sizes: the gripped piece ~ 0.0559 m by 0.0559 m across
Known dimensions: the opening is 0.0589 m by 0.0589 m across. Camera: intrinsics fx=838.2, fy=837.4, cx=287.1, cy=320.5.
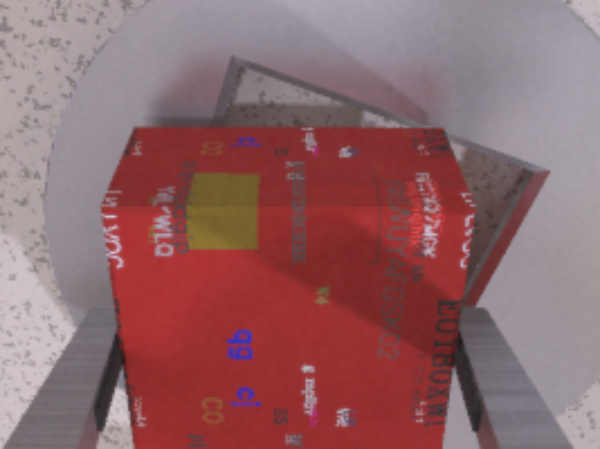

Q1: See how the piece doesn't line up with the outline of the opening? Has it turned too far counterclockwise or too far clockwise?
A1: counterclockwise
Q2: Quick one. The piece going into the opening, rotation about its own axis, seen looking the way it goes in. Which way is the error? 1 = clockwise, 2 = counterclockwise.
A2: 2
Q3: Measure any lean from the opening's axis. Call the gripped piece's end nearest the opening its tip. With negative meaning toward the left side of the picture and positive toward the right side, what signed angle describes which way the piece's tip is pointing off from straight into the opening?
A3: -5°
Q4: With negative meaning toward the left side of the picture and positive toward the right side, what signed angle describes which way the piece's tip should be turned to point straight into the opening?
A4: +5°
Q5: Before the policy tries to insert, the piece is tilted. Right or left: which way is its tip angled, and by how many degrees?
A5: Left, 5 degrees
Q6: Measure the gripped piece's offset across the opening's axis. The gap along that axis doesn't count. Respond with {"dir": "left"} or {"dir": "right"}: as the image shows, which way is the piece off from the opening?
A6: {"dir": "left"}
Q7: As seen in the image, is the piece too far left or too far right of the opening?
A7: Too far left
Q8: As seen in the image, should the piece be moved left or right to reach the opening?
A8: Right
